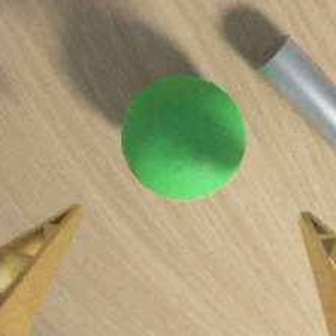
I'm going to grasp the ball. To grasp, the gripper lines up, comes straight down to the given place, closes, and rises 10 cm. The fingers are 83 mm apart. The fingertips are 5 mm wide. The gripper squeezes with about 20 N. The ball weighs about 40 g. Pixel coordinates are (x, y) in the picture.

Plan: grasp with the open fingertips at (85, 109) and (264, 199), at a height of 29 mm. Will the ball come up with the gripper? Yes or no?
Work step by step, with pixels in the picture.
Way in: clear.
The fingers overlap it by 20 mm from their tips.
Width at the pads: 47 mm
Once gripped, the pads press on it about 15° from head-on.
Weight: about 40 g
Center of mass: (183, 138), 8 mm horizontally from the middle of where it's gripped
The pads can hold that.
Answer: Yes
